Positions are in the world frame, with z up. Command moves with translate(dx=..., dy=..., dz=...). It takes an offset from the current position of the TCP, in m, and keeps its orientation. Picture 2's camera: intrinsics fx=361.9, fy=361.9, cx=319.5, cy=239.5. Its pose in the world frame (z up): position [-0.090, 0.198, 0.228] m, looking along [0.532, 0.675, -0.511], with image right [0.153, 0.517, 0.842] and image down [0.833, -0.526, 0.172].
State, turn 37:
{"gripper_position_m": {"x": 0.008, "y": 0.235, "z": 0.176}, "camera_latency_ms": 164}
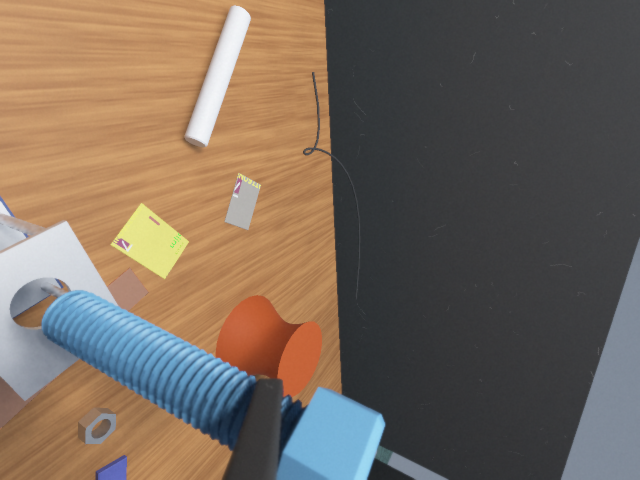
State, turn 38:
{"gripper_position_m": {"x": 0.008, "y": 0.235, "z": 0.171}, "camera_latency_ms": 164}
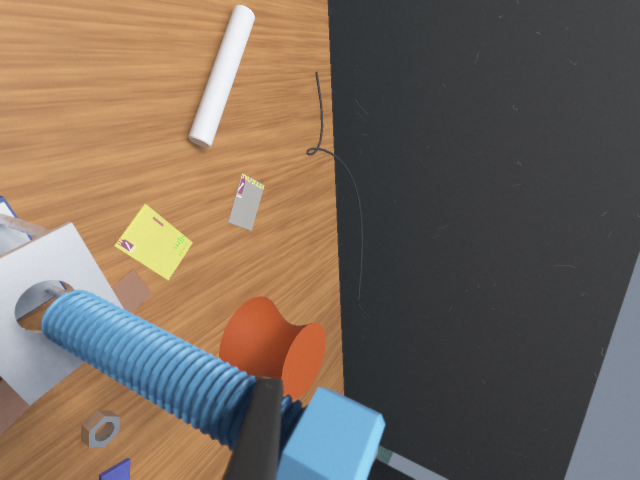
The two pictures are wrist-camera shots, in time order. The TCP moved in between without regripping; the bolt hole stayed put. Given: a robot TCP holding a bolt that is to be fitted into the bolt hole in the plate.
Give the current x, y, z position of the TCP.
{"x": 0.008, "y": 0.235, "z": 0.171}

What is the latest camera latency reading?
164 ms

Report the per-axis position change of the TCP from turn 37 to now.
{"x": 0.000, "y": 0.000, "z": -0.005}
